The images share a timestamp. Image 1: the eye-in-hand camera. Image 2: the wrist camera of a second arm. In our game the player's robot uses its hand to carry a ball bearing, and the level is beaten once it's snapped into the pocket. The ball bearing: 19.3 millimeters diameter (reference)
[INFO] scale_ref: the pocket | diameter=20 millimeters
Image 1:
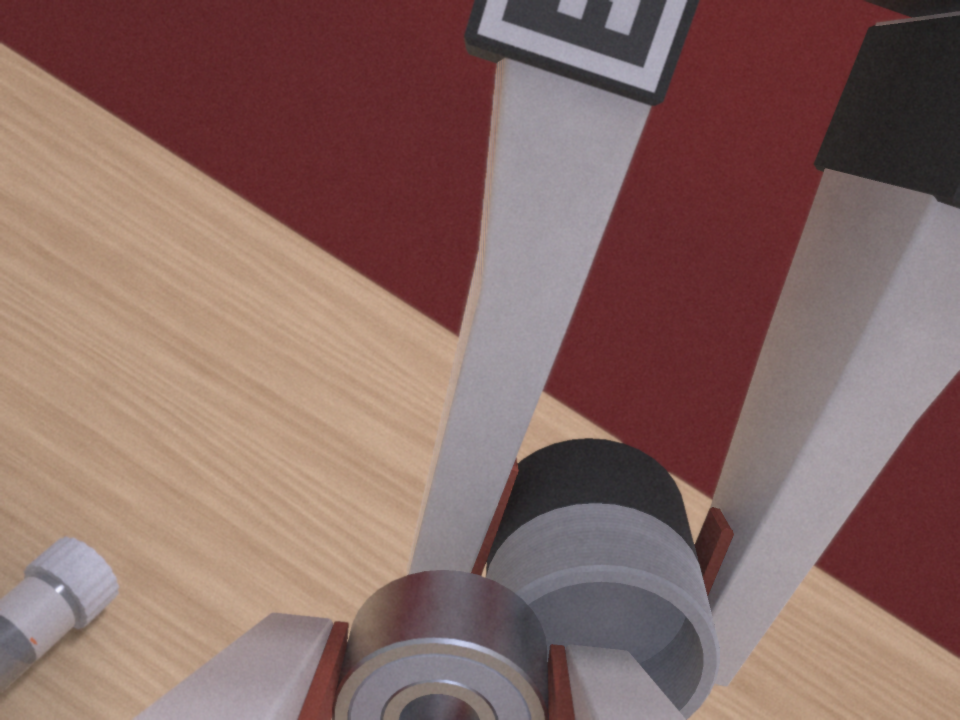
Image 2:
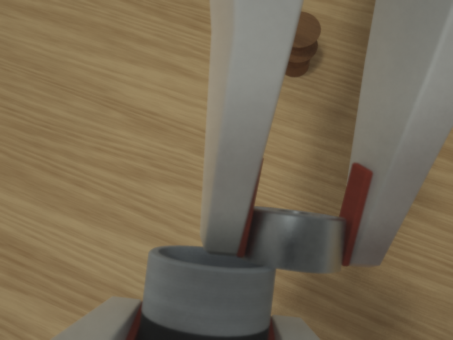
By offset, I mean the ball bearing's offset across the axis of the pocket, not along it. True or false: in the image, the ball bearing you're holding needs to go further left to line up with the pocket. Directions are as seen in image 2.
True

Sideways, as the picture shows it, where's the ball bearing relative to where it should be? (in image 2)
Too far right

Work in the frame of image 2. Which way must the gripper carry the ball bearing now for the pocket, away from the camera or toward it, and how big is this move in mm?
Toward the camera, 4.4 mm.

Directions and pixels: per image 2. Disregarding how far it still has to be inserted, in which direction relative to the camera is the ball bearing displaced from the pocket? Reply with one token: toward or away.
away
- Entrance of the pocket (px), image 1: (599, 664)
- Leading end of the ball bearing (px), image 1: (447, 650)
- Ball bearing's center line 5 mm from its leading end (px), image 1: (443, 687)
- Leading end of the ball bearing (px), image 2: (289, 261)
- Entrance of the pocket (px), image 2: (212, 256)
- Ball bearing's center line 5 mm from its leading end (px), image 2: (292, 235)
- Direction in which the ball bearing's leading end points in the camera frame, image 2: [-0.12, 0.99, -0.03]
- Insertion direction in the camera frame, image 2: [-0.12, 0.99, -0.03]
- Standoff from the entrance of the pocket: 0.1 mm
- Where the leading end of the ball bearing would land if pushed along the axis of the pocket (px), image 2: (288, 262)
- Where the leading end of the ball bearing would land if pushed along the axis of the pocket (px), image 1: (447, 649)
